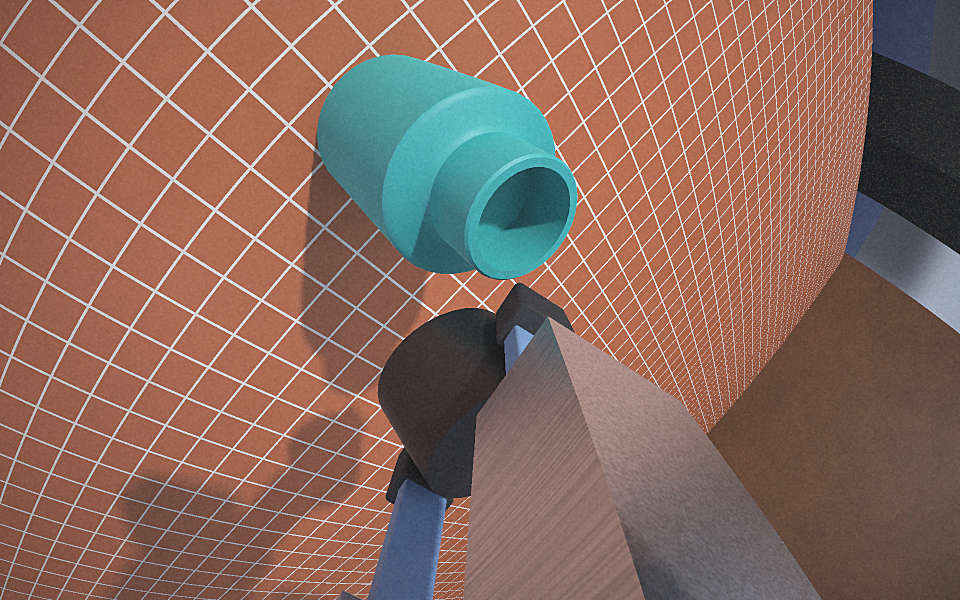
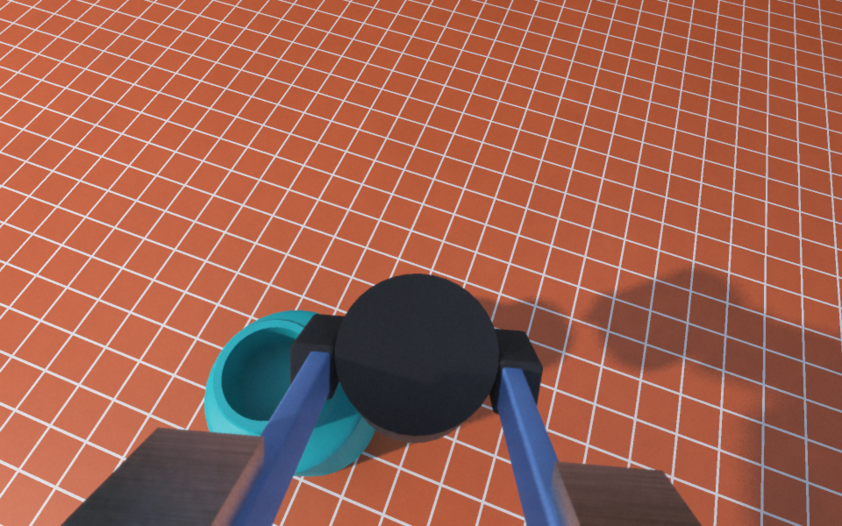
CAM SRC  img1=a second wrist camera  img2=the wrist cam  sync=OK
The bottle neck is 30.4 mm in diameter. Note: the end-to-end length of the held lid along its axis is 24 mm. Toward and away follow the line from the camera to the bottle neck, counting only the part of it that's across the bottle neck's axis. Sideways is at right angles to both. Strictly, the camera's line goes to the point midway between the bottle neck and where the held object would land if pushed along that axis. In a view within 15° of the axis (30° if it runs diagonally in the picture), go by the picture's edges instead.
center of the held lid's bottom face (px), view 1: (446, 370)
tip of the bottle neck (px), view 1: (526, 220)
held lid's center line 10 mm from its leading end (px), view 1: (468, 398)
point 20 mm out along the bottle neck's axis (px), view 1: (589, 266)
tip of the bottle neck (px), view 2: (269, 371)
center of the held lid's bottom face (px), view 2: (415, 371)
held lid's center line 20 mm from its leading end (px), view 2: (417, 352)
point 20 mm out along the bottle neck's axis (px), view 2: (244, 352)
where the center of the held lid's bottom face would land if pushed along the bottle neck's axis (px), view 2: (415, 373)
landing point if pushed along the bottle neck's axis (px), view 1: (442, 364)

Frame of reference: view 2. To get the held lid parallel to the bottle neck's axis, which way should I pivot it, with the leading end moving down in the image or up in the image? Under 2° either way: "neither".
neither

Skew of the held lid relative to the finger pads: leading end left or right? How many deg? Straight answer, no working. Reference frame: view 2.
0°
